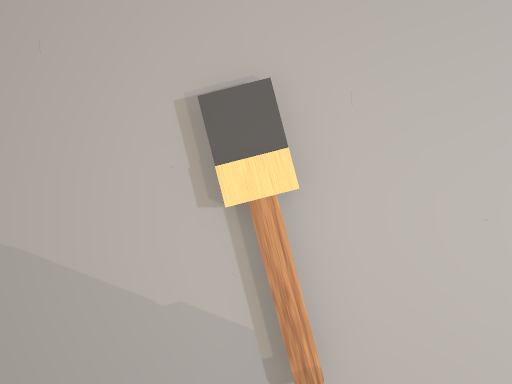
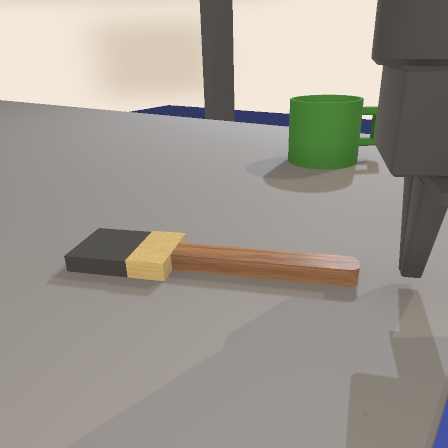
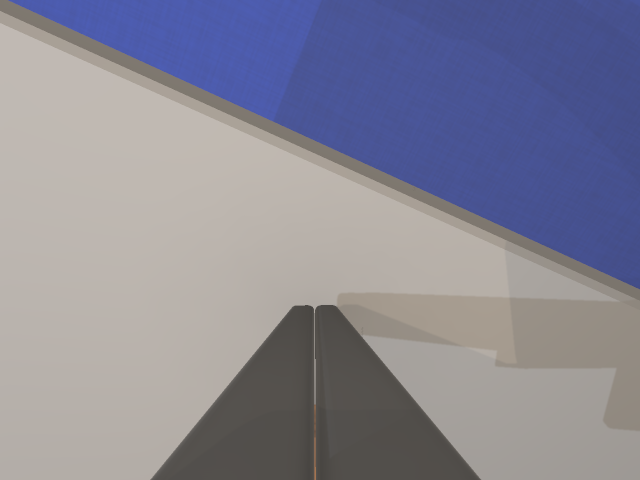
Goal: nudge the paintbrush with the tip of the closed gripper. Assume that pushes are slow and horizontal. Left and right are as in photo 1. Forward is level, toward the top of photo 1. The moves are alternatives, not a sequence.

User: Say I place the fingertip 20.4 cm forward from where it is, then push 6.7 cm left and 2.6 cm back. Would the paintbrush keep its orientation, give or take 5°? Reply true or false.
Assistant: false

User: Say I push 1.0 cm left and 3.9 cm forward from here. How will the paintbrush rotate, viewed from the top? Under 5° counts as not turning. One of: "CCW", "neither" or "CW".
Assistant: neither

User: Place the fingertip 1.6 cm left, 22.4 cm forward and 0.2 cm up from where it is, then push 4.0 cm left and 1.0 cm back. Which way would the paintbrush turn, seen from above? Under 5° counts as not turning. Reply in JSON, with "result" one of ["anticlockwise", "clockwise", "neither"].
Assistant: {"result": "anticlockwise"}

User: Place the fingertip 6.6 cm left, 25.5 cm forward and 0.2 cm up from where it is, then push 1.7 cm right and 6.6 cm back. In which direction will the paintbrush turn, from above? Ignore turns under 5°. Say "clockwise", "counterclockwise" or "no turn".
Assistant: no turn

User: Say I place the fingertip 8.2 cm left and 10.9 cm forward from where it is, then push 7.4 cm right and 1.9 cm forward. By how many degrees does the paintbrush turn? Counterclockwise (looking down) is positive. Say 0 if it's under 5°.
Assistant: 27

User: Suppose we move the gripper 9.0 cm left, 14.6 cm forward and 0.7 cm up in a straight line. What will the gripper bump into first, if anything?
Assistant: The paintbrush
